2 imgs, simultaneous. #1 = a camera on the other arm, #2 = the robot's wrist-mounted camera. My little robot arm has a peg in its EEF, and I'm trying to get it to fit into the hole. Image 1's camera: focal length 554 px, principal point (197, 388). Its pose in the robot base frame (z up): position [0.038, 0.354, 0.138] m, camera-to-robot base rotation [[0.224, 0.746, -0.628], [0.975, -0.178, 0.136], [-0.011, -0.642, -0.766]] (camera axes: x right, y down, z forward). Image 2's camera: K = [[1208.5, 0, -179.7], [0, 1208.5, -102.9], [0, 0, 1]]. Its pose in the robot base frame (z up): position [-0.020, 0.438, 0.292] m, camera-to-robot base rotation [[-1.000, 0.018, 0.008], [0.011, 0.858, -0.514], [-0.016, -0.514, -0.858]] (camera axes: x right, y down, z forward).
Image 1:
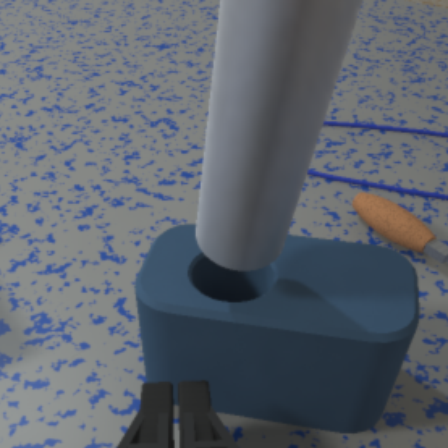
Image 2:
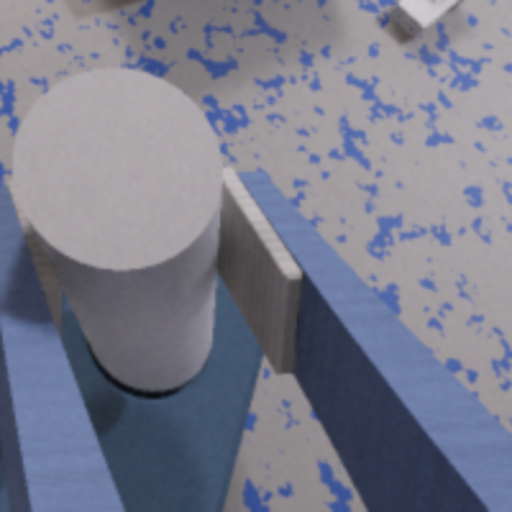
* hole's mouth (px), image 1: (232, 272)
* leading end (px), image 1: (240, 234)
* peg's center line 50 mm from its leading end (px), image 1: (282, 38)
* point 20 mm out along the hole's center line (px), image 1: (236, 207)
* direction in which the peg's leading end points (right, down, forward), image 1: [-0.08, 0.44, 0.89]
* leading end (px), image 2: (148, 325)
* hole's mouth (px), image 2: (145, 335)
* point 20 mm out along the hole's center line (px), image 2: (168, 313)
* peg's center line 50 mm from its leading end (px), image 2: (137, 271)
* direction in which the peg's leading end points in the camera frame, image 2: [0.26, 0.46, 0.85]
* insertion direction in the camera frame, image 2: [0.02, 0.51, 0.86]
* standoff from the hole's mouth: 14 mm
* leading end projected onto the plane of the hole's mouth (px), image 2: (133, 340)
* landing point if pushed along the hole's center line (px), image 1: (237, 277)
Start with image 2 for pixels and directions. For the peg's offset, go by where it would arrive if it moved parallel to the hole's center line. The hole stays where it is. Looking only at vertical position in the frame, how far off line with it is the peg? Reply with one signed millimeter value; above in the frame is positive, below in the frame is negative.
-1 mm
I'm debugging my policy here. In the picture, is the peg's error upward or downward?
Downward
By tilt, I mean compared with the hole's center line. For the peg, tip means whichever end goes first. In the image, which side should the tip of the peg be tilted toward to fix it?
Left
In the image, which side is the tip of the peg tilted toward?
Right
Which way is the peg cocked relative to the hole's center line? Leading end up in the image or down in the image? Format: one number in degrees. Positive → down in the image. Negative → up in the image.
-2.0
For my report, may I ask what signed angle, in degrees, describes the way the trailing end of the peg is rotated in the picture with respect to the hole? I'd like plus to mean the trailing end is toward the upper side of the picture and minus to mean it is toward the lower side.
-2.0°
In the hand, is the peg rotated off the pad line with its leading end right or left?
right
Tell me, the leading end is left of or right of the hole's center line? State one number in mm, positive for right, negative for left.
-2
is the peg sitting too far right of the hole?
no
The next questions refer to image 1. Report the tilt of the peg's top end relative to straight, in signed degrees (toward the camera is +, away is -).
+13.2°
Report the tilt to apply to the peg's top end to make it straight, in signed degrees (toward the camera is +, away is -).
-13.2°
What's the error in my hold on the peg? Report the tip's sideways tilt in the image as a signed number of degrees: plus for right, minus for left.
-6.0°
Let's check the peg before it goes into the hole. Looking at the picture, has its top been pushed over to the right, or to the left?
Right
